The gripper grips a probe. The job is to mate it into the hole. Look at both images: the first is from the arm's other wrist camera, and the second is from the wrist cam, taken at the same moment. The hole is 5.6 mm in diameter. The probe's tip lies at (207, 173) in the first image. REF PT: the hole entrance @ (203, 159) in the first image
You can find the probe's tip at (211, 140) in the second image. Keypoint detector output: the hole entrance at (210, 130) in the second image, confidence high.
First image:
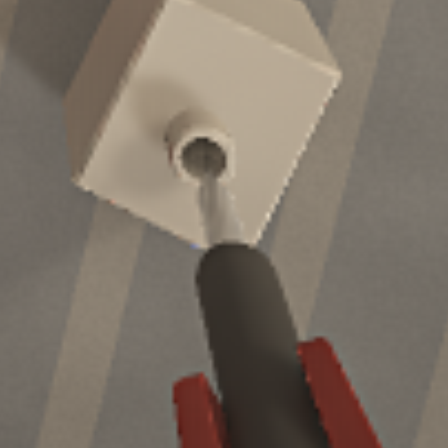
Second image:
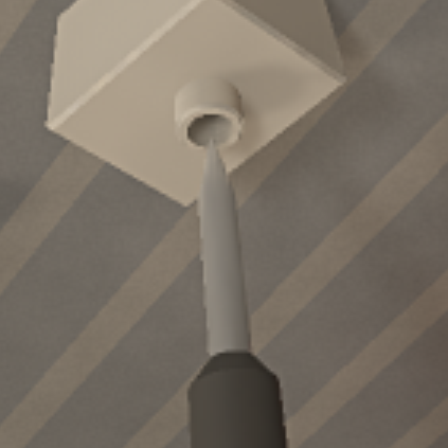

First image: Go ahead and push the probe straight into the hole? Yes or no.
No. Swing the probe's rear end 8.6 deg further from the camera, pivoting on its leading end. Move the probe 0.6 mm nearer to the camera. Then push it straight in.
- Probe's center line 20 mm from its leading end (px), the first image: (233, 269)
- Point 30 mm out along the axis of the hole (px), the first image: (260, 357)
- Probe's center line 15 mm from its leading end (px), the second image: (225, 290)
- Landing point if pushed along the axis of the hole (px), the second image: (210, 127)
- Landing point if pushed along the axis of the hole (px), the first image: (204, 164)
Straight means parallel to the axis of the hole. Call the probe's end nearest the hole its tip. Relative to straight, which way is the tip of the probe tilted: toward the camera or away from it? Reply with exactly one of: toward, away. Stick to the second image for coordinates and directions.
toward
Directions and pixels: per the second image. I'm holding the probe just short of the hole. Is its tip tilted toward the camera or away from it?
Toward the camera.
